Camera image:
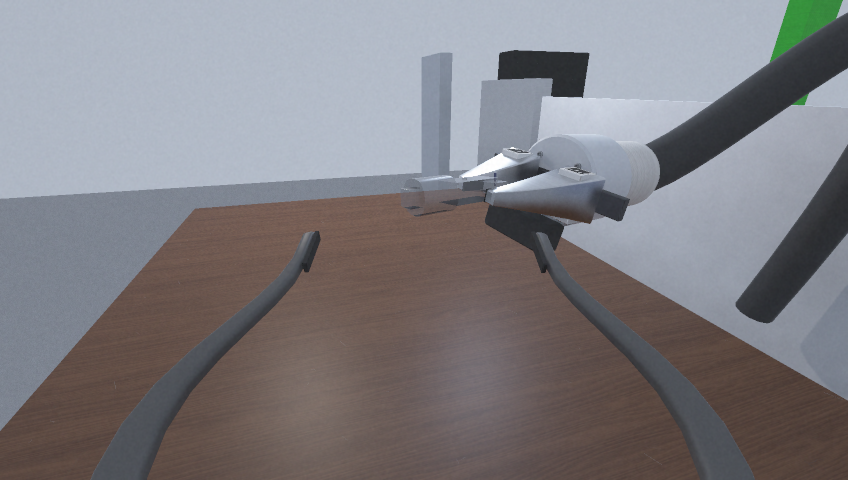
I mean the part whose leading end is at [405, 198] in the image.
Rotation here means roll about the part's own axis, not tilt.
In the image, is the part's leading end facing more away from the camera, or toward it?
Toward
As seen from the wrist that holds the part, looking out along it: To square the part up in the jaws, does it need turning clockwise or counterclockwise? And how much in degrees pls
13° counterclockwise
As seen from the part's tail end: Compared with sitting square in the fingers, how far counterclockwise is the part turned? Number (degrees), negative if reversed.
-13
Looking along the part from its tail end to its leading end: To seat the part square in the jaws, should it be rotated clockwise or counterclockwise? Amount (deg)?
13° counterclockwise
